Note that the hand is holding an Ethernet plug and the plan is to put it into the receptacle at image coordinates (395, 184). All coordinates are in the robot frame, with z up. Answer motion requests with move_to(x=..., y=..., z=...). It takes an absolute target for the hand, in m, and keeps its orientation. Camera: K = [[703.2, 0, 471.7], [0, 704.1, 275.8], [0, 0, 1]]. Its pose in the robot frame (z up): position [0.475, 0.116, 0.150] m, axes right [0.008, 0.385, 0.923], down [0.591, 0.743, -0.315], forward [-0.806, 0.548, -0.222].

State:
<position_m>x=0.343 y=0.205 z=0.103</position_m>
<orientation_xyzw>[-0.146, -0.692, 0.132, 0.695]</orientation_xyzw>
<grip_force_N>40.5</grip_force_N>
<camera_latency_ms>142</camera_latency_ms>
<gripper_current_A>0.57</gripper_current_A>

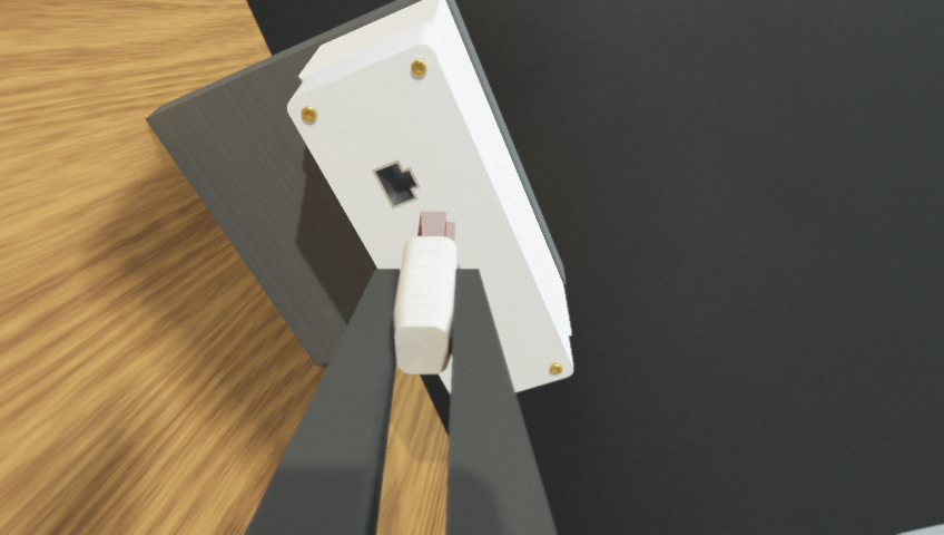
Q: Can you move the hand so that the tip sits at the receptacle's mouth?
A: move_to(x=0.316, y=0.201, z=0.091)

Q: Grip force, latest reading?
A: 40.5 N

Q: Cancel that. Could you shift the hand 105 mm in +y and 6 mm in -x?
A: move_to(x=0.337, y=0.310, z=0.103)
